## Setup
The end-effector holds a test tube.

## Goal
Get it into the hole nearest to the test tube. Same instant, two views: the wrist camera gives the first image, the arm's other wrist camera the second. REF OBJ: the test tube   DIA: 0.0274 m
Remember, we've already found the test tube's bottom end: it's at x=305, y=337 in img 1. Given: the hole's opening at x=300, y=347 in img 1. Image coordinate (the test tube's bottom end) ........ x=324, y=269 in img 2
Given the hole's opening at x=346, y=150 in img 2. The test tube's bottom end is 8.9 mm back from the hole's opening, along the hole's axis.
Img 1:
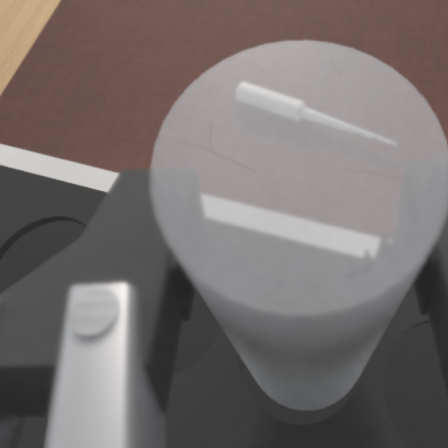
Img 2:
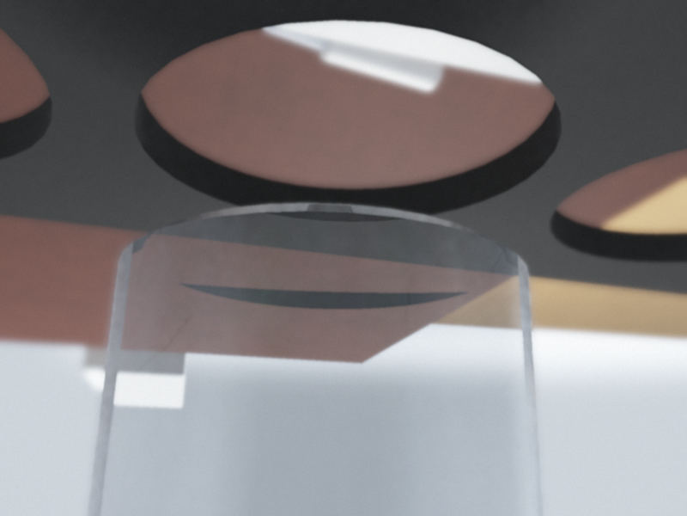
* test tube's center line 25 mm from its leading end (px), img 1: x=304, y=312
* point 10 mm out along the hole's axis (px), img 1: x=299, y=339
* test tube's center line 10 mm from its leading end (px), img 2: x=320, y=416
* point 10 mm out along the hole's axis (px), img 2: x=343, y=282
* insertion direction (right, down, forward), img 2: [0.02, -0.95, 0.30]
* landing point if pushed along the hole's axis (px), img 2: x=328, y=152
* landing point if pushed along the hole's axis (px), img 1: x=305, y=345
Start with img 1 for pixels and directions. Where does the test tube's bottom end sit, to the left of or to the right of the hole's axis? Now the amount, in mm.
right, 1 mm
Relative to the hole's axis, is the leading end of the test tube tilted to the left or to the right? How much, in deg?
0 degrees
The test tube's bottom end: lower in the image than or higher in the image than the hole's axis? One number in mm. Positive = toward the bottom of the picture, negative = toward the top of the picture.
-1
